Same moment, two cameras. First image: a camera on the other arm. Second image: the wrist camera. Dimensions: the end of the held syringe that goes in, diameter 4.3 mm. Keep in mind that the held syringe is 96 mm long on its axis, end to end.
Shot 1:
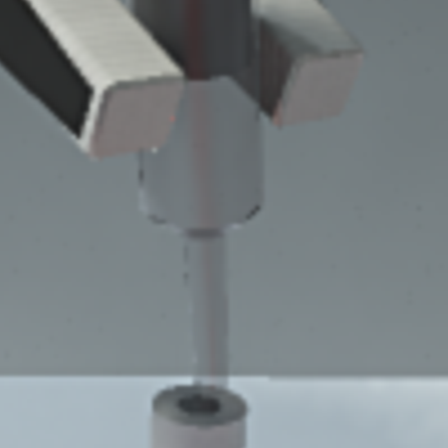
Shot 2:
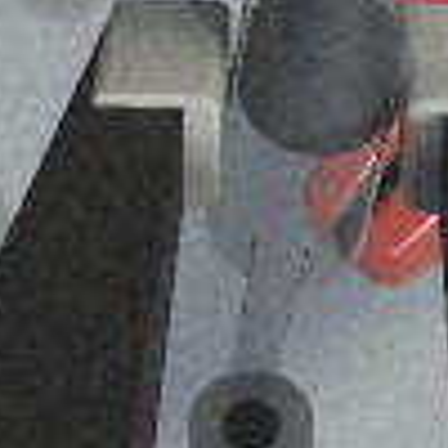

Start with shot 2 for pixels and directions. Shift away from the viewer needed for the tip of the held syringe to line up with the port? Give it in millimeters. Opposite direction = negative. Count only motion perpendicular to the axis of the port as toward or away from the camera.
-1.9
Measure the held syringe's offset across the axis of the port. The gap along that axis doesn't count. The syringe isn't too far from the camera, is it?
Yes, it is.
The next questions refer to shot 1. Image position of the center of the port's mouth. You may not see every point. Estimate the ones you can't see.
(199, 405)
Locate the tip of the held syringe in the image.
(212, 384)
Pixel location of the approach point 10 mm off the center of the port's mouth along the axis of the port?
(204, 317)
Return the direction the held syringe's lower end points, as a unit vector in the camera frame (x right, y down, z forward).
[0.01, 0.81, 0.58]
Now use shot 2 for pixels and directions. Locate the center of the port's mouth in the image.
(251, 425)
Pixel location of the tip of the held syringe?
(252, 381)
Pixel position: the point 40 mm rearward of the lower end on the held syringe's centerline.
(324, 42)
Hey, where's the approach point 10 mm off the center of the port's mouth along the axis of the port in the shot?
(250, 352)
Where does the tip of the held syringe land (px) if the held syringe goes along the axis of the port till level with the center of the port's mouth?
(252, 404)
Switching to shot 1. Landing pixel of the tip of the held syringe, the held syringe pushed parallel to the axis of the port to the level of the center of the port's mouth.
(210, 412)
